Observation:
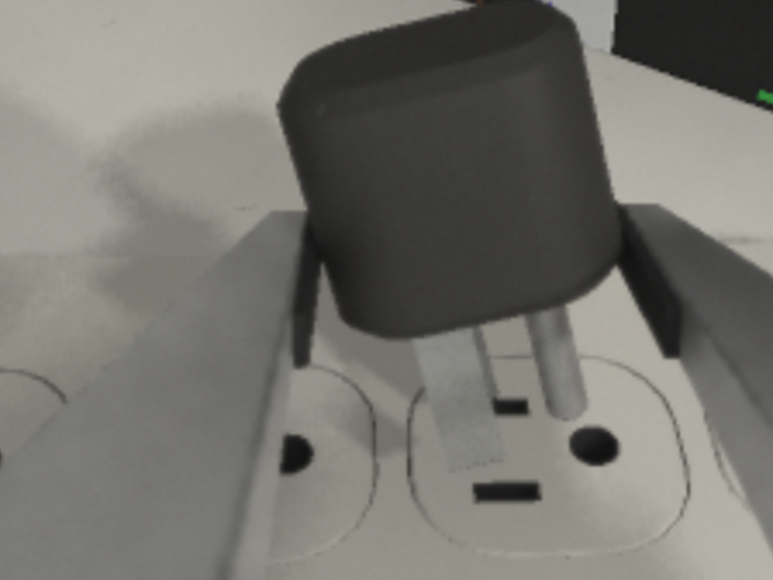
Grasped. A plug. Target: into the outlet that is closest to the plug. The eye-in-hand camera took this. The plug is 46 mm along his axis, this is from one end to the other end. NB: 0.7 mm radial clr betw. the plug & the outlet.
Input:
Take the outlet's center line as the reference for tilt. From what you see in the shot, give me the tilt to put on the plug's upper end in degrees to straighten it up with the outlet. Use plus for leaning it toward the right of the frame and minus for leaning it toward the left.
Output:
16°
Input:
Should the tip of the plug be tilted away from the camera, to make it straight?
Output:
Yes
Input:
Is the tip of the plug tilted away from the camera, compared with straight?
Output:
No
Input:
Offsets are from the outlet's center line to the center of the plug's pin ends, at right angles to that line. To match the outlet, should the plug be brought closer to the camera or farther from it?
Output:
Farther
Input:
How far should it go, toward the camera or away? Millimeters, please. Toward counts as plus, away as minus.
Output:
-2.2 mm
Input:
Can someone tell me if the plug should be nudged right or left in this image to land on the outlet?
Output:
It should be nudged right.
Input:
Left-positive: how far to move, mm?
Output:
-3.3 mm
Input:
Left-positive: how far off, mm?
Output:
3.3 mm
